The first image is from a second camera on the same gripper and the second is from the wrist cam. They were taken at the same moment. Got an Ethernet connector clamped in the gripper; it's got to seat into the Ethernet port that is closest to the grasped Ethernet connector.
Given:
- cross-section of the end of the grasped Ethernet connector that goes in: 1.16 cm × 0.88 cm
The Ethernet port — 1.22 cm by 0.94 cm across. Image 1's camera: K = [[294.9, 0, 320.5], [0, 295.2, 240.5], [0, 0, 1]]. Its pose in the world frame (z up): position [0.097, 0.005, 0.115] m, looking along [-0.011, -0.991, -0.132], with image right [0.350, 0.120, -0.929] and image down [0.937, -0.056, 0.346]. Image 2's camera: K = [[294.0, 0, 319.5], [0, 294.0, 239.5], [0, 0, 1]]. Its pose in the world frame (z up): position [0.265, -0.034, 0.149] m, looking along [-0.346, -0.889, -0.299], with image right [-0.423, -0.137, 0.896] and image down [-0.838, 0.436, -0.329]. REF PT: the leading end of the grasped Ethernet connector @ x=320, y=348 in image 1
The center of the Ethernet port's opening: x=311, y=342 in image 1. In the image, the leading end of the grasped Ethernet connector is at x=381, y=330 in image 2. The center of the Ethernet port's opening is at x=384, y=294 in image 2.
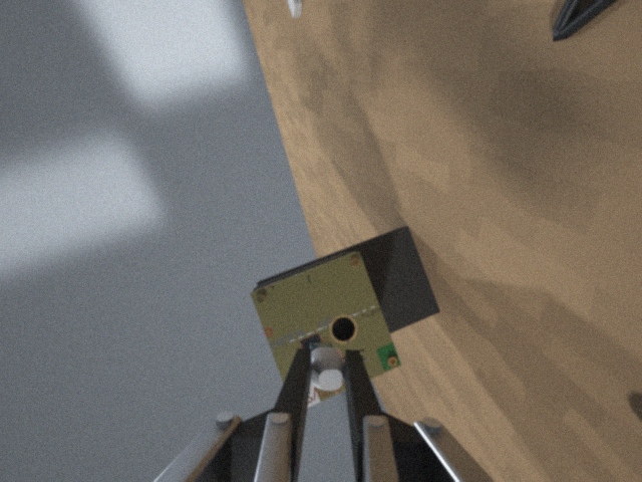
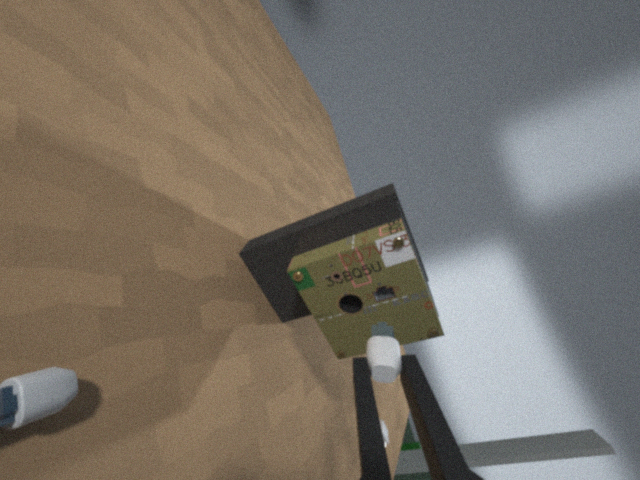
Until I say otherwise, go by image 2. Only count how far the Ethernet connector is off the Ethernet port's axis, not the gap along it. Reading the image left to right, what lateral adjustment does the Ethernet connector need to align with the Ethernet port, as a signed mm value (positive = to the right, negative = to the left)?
+3.0 mm
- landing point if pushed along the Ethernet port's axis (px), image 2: x=379, y=300
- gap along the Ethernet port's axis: 27.0 mm
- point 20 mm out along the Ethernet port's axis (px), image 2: x=386, y=315
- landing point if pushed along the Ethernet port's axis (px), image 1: x=315, y=335
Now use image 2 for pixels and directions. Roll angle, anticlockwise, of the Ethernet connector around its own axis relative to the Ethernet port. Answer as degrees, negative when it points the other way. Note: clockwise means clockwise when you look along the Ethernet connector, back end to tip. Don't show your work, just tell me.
-21
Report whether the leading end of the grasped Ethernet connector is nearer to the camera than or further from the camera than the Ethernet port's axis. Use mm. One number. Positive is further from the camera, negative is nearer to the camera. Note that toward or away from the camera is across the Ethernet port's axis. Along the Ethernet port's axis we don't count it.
4.3
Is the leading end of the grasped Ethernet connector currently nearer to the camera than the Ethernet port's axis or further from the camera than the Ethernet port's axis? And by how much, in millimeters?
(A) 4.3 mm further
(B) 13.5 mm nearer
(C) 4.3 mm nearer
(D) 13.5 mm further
A
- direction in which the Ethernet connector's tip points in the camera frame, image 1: [-0.14, -0.08, 0.99]
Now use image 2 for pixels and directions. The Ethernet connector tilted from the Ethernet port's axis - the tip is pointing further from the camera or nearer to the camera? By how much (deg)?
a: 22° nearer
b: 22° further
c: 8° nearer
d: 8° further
d
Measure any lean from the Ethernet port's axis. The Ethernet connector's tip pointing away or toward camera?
away
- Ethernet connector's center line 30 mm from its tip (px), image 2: x=383, y=369
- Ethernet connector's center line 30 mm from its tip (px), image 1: x=329, y=376
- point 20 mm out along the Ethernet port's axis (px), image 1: x=314, y=352
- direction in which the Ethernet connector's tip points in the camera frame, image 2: [0.17, -0.31, 0.94]
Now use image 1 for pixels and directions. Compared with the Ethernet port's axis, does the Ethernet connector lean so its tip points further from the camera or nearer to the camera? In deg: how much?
nearer, 8°
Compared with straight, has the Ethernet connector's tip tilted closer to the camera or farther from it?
Closer to the camera.
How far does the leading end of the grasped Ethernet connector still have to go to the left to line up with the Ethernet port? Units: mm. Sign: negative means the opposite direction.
4.0
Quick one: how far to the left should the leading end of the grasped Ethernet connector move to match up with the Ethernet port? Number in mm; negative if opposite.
4.0
